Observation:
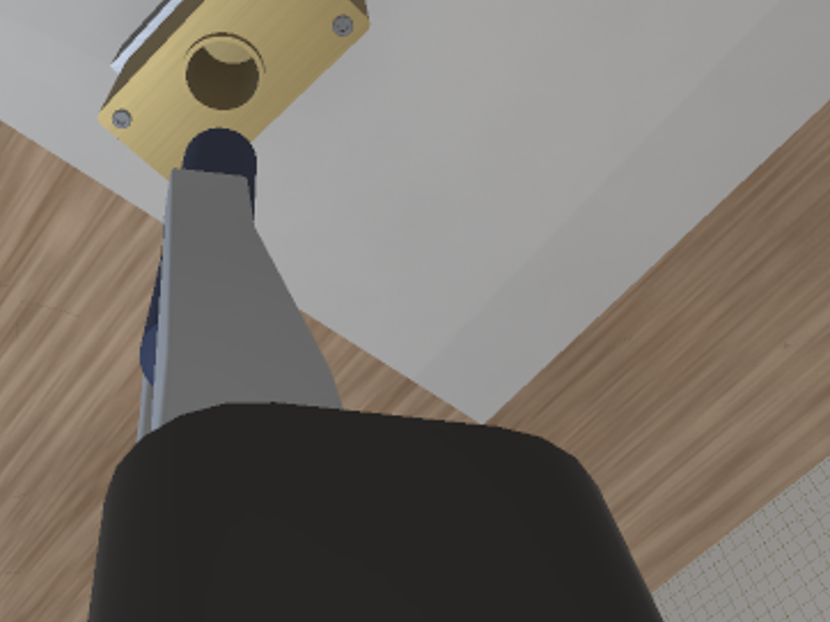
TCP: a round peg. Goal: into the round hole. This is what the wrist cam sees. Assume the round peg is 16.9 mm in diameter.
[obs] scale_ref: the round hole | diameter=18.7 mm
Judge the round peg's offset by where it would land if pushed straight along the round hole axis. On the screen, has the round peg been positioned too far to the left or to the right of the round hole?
It has been positioned too far to the right.
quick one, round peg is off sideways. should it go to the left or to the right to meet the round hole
to the left
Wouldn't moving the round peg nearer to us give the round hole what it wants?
Yes
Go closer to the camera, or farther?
Closer.
